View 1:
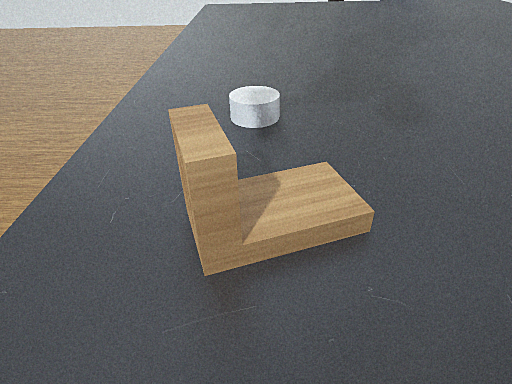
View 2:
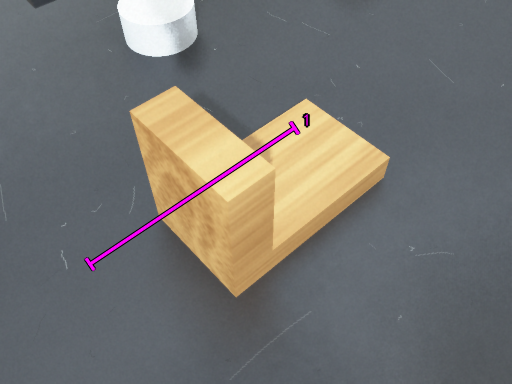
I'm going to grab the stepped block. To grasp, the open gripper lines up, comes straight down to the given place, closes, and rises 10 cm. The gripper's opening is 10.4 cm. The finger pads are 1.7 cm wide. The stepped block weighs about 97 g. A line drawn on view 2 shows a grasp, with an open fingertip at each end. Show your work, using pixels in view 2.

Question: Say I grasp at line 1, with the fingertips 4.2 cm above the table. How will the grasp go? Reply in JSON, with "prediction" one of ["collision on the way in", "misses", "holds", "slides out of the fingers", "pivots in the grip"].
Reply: Open fingertips: (90, 264) and (294, 127)
Way in: clear.
The fingers overlap it by 2.8 cm from their tips.
Width at the pads: 2.1 cm
Once gripped, the pads press on it head-on.
Weight: about 97 g
Center of mass: (248, 186), 2.2 cm horizontally from the middle of where it's gripped
The pads can hold that.
Answer: {"prediction": "holds"}
